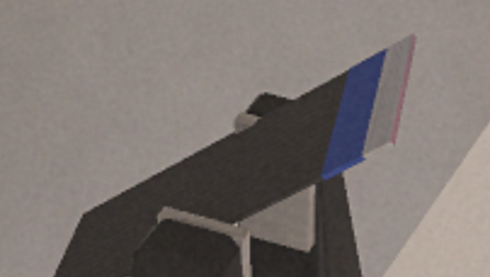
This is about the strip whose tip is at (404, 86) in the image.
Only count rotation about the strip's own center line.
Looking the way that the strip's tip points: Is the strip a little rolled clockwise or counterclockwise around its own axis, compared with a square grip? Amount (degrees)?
Clockwise, 12.3°
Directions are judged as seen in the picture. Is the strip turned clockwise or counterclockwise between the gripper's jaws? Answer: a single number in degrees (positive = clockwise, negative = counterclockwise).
-12.3
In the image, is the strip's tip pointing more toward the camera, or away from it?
Toward
